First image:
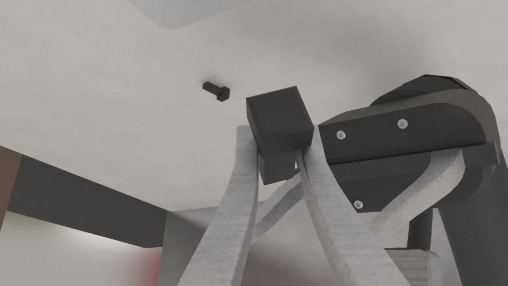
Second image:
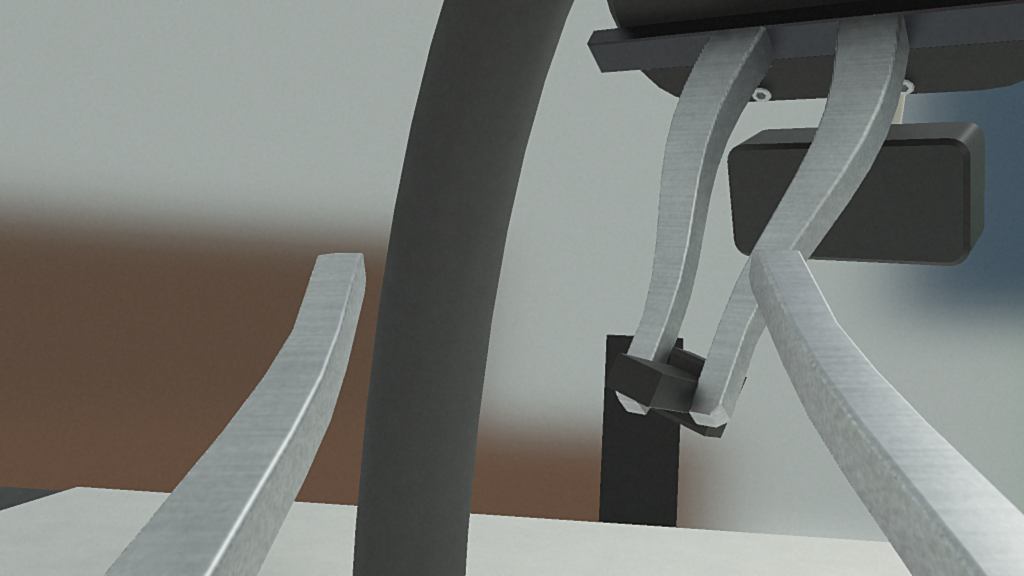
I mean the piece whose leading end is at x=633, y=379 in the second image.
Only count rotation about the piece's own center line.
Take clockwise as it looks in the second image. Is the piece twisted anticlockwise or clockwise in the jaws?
Clockwise
